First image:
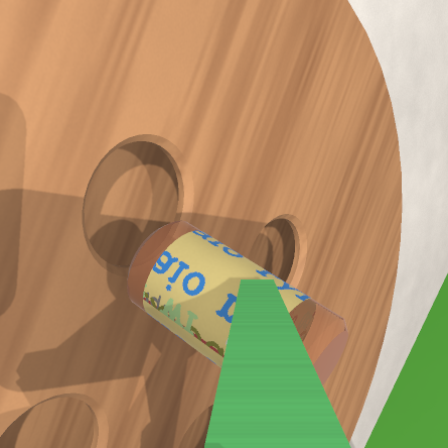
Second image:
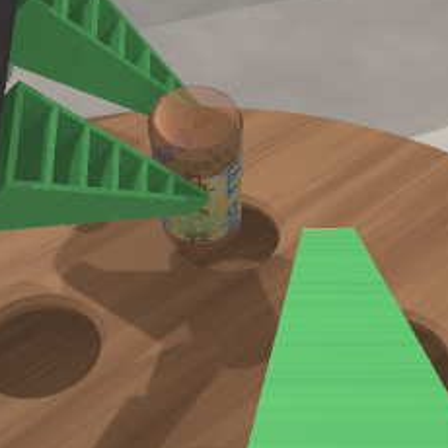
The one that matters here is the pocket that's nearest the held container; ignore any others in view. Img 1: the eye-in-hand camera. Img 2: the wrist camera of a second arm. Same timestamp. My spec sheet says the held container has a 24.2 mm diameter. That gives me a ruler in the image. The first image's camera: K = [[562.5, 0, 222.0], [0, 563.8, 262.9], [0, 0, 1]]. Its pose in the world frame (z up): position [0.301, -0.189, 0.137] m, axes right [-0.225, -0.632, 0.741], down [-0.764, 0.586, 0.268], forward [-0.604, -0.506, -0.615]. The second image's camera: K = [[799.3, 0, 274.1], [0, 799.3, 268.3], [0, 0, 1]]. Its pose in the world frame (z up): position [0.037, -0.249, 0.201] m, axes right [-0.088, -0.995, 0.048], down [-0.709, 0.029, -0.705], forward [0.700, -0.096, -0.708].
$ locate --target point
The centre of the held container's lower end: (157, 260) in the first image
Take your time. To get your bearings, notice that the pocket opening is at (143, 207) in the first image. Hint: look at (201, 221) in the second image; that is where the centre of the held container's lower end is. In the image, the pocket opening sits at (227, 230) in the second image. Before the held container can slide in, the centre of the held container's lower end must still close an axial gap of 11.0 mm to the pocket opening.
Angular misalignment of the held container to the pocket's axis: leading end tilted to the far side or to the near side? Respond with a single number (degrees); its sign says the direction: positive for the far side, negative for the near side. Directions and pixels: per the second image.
+16

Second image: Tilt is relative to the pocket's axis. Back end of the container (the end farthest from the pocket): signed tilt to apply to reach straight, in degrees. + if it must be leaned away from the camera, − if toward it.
16°

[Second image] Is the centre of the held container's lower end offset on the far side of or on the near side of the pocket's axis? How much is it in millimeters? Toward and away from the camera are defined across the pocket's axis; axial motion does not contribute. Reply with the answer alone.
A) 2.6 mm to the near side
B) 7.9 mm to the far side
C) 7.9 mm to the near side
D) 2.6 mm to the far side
C

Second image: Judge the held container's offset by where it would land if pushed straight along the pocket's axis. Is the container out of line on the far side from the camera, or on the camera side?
On the camera side, 7.9 mm.

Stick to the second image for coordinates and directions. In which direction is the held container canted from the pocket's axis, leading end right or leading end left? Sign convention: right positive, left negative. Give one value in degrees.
+1
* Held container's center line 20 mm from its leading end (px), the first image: (217, 301)
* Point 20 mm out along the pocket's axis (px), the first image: (197, 225)
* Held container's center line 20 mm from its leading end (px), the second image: (198, 183)
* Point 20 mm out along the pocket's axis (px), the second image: (227, 181)
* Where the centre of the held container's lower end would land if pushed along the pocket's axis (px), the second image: (201, 247)
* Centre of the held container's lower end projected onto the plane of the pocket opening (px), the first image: (129, 249)
